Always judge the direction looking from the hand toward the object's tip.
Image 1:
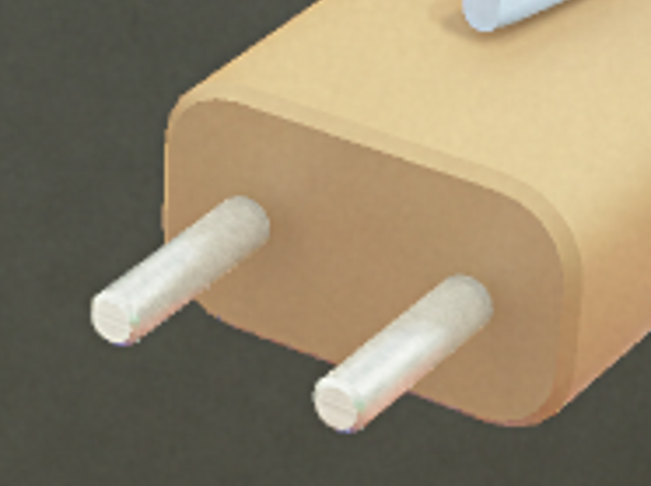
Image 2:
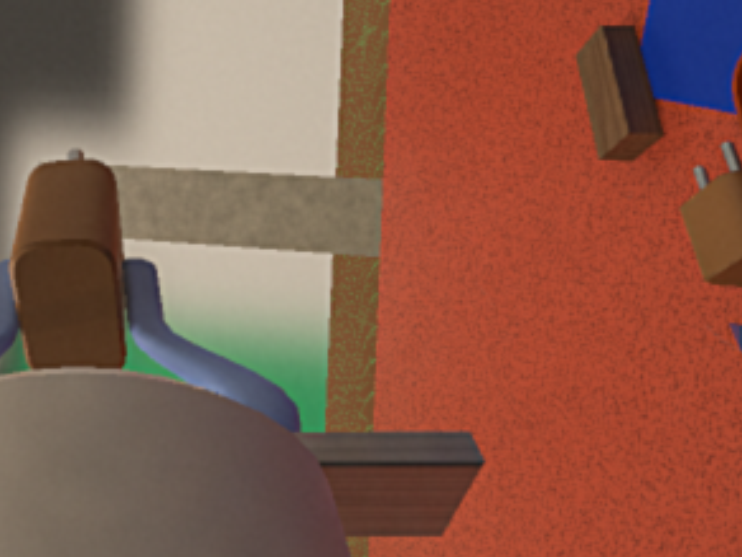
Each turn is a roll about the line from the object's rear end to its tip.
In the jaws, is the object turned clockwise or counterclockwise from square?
counterclockwise
